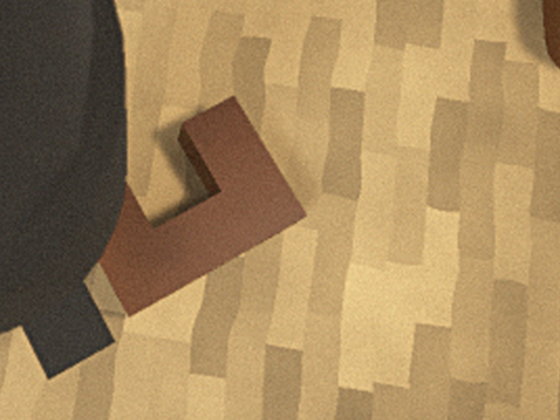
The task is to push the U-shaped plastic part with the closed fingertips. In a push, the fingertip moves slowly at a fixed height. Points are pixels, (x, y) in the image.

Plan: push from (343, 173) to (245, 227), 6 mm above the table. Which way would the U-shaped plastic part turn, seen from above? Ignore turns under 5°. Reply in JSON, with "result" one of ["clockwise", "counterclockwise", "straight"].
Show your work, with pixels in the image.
In the image, it goes mostly left.
The center of mass is at (185, 215).
The push's line passes below the center of mass.
Pushing left, below the center of mass, turns it clockwise.
Answer: {"result": "clockwise"}
